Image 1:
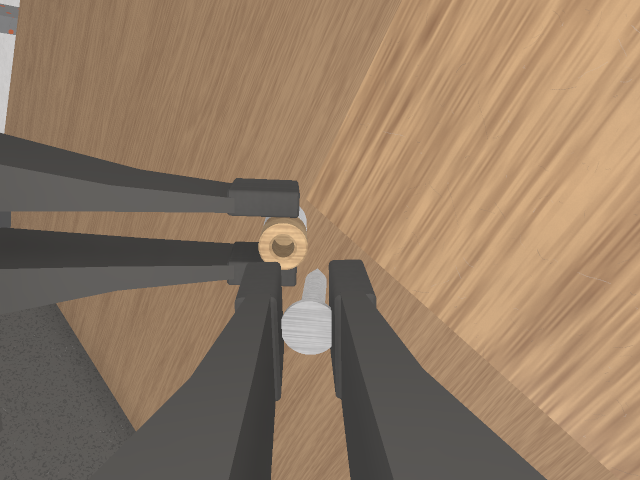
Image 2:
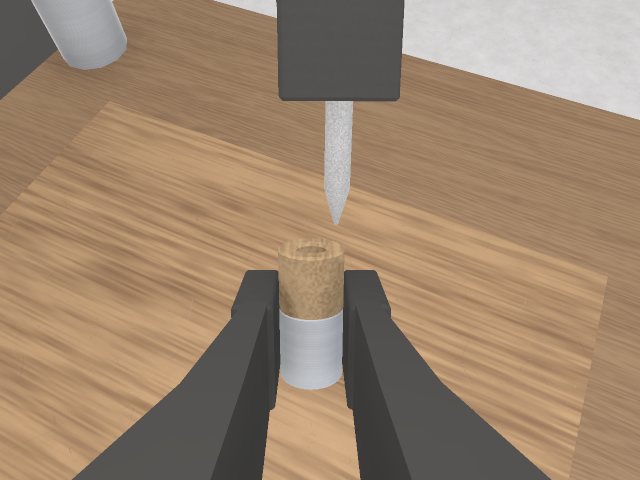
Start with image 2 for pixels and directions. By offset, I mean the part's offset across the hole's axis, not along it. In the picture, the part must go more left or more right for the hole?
More left

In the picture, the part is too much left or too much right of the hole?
Too much right

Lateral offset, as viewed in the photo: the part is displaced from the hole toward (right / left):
Right

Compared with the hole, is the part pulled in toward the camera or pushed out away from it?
Pushed out

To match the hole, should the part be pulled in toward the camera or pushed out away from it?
Pulled in

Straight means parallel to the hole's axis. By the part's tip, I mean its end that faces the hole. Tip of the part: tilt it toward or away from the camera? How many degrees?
Toward, 5°

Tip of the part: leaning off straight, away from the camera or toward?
Away

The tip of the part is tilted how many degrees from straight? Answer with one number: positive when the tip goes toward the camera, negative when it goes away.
-5°
